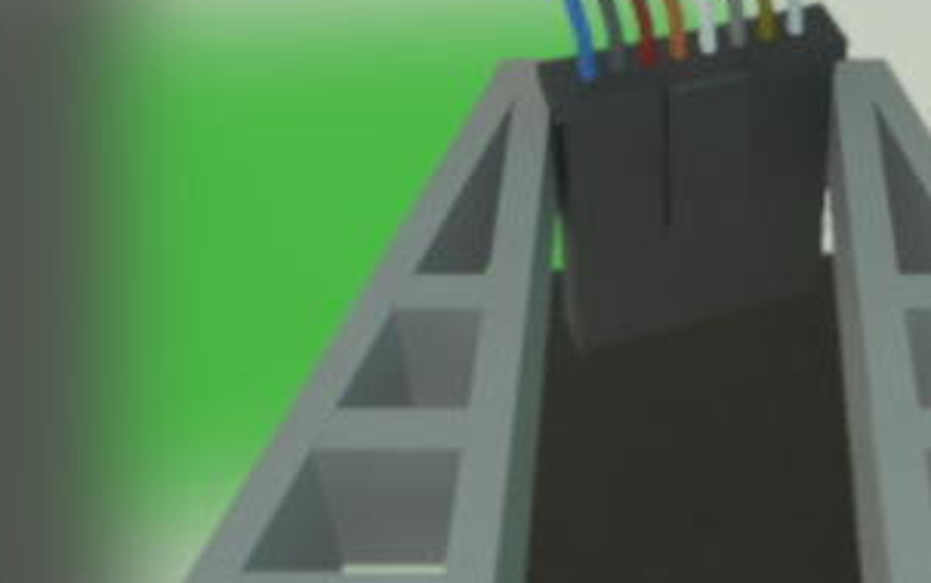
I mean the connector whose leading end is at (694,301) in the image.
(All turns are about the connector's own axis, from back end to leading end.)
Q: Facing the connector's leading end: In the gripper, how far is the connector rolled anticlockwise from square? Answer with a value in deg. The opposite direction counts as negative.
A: -19
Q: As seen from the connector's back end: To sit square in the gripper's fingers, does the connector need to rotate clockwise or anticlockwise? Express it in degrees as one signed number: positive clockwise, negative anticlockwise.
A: 19
